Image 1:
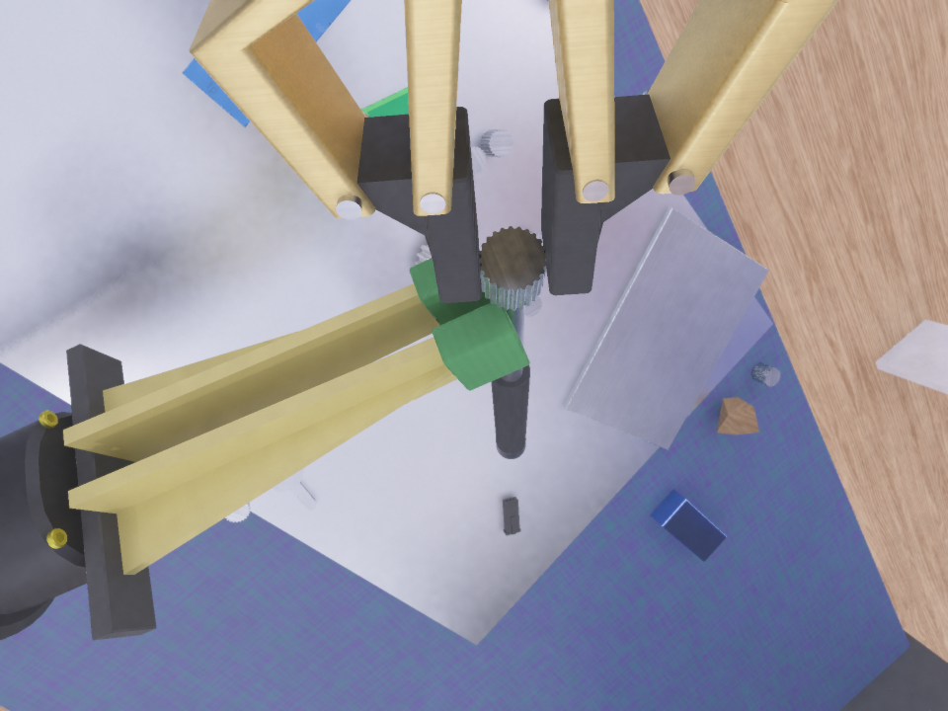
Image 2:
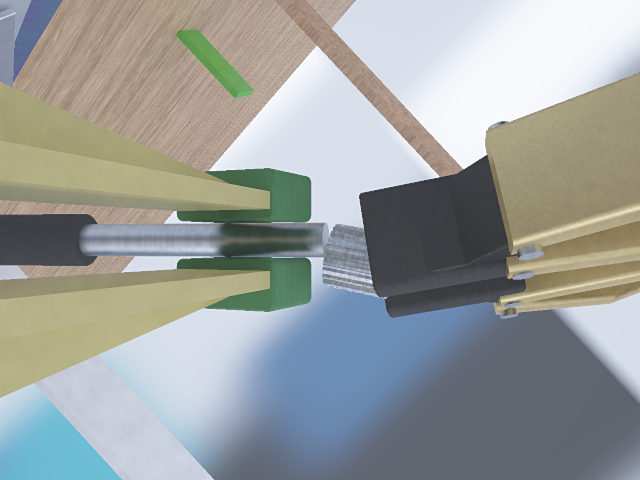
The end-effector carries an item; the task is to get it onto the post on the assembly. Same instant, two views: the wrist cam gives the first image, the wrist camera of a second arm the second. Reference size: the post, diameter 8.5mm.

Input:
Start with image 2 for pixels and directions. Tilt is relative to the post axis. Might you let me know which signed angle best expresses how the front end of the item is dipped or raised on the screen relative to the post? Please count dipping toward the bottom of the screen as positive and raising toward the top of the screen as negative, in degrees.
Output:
-11°

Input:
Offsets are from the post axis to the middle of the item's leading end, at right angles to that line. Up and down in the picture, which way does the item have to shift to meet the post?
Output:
Up

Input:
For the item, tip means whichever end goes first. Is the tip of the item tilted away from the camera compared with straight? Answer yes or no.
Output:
yes

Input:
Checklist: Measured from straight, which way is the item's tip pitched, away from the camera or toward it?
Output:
The tip is pitched 3° away from the camera.

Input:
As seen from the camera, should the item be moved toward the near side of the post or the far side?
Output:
far
